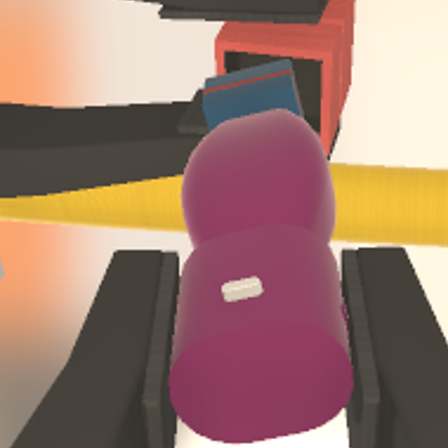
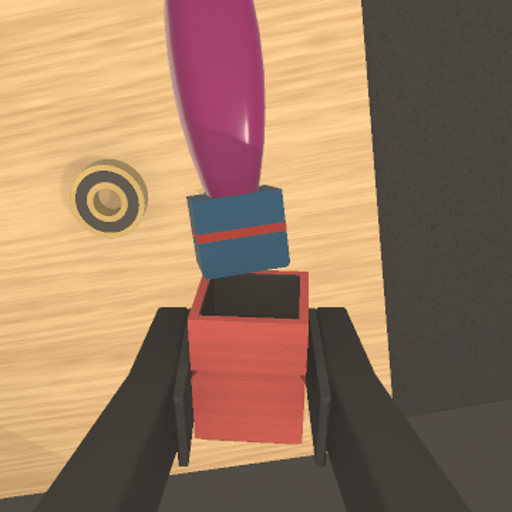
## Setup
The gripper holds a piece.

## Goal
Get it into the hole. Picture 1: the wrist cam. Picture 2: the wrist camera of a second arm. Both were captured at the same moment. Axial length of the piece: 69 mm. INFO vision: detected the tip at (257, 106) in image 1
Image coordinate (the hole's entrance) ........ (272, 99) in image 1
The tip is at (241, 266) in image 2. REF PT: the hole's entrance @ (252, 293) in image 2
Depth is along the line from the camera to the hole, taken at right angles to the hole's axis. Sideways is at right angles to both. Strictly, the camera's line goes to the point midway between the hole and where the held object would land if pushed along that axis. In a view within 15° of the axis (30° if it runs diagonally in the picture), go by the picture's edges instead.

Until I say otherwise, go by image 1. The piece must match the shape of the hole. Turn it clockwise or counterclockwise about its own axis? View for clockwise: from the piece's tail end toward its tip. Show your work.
Across its tip, its midline runs from (218, 116) to (297, 97)
Matched to the hole, that would run from (217, 106) to (298, 107)
So it's rolled about 15° counterclockwise
Final answer: Clockwise
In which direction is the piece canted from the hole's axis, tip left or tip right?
Left
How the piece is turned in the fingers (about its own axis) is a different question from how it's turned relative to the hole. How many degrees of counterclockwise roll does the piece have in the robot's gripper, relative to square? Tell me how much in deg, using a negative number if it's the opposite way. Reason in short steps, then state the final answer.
Across its tip, its midline runs from (218, 116) to (297, 97)
Square in the fingers, that would run from (217, 107) to (298, 106)
So it's rolled about 14° counterclockwise
Final answer: 14
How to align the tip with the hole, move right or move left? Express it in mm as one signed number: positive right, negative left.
1.7
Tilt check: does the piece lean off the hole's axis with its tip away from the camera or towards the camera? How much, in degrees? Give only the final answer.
Away, 13°
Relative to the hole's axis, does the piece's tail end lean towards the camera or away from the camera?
Towards
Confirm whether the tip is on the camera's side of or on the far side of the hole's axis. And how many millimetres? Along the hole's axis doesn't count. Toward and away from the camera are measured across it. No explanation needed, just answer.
Camera's side, 1.2 mm
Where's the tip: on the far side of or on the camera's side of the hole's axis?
Camera's side
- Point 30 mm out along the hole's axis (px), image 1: (225, 210)
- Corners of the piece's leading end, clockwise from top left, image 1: (207, 78), (288, 59), (306, 134), (229, 151)
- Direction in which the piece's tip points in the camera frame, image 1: [-0.02, -0.52, 0.85]
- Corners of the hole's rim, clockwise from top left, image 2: (213, 272), (298, 275), (297, 318), (200, 314)
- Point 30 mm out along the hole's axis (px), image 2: (252, 99)
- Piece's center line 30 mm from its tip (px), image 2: (212, 59)
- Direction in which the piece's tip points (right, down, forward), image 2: [0.13, 0.94, 0.30]
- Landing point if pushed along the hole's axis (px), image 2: (241, 296)
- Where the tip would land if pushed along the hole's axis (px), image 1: (265, 89)
